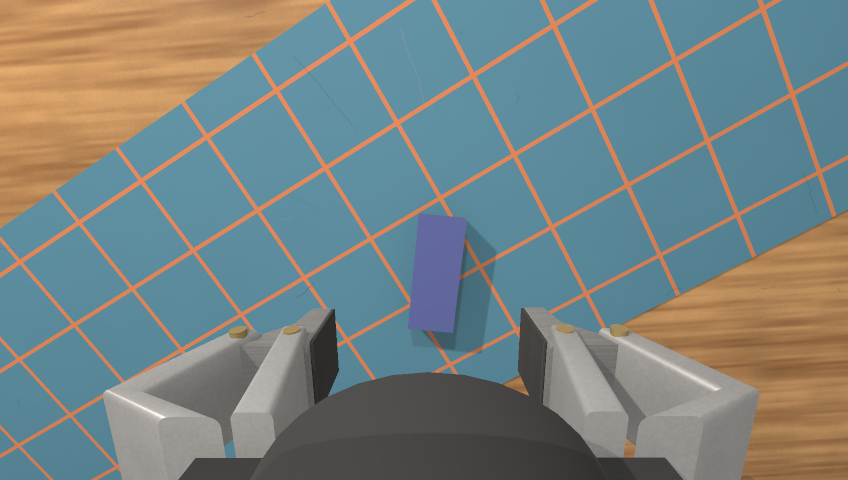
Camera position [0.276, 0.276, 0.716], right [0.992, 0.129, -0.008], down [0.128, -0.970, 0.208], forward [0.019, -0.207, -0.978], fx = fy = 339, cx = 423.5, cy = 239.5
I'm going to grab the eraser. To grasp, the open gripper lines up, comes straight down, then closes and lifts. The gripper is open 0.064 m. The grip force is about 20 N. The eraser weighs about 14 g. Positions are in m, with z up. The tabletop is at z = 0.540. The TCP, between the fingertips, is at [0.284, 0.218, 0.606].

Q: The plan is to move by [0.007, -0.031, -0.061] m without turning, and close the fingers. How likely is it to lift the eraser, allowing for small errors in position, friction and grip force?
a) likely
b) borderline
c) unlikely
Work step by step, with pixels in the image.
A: Open fingertips: [374, 337] and [491, 337]
Their height above the table: 0.005 m
Way in: clear.
The fingers overlap it by 0.008 m from their tips.
Width at the pads: 0.023 m
Once gripped, the pads press on it head-on.
Weight: about 14 g
Center of mass: [435, 273], 0.028 m horizontally from the middle of where it's gripped
The pads can hold that.
Answer: a

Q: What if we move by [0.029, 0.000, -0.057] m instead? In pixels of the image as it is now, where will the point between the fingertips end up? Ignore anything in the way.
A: [483, 292]

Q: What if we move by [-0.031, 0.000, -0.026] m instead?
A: [354, 301]
